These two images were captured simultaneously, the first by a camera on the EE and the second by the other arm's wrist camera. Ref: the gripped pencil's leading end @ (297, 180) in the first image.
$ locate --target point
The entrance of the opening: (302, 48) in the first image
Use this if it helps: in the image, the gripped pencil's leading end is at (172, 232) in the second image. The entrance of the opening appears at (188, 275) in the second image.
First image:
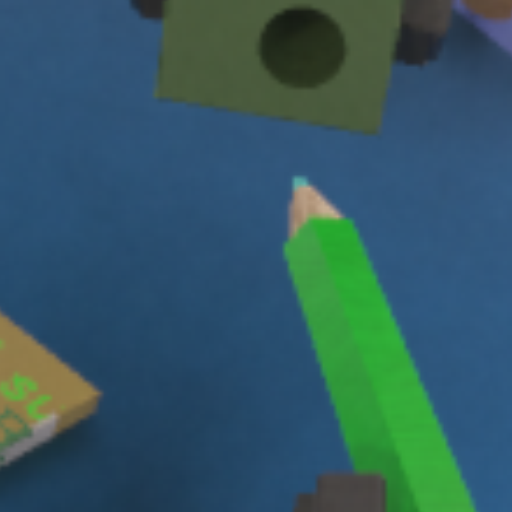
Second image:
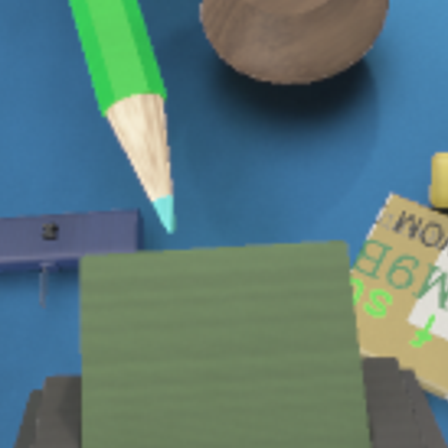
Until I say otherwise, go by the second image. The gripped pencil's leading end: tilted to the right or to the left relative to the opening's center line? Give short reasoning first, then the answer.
Leading end at (172, 232)
30 mm back along its center line: (121, 63)
If it were straight, that would be at (164, 58)
The difference has a component of 42.3 px to the left
At about 6.1 px/mm, that's 42.3 / 6.1 = 6.9 mm
Its tail end leans asin(6.9 / 30) = 13° that way, so its leading end points to the right
=> Right
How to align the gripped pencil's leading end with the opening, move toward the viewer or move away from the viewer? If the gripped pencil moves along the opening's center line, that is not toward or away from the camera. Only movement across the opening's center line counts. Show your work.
The second image: leading end at (172, 232), opening at (188, 275)
The first image: leading end at (297, 180), opening at (302, 48)
Let g be the gap along the axis, d the offset away from the second image's camera, and s the offset to the right in the second image
s ≈ -2.1 mm
In the second image it looks 6.8 mm out along the axis: 0.96 g - 0.27 d = 6.8
In the first image it looks 18.3 mm out along the axis: 0.34 g + 0.94 d + 0.08 s = 18.3
Solving: g = 11.4 mm, d = 15.5 mm
=> Toward
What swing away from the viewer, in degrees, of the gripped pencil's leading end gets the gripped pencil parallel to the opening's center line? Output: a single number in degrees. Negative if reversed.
-1
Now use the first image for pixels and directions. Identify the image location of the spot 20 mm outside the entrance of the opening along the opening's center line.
(290, 99)
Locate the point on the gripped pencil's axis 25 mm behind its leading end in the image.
(328, 262)
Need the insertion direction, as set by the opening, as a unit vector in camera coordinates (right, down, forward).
[0.01, -0.36, 0.93]
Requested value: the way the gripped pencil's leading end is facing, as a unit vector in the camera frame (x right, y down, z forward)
[-0.23, -0.36, 0.90]
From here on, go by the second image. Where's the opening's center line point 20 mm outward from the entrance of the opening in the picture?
(182, 140)
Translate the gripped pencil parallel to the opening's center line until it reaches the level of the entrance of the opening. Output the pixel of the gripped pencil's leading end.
(175, 304)
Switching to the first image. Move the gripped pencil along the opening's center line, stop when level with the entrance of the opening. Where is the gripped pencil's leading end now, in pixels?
(303, 148)
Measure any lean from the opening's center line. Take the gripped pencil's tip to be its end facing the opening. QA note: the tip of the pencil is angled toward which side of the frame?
Left
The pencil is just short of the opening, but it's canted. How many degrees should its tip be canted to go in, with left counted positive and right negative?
-13°
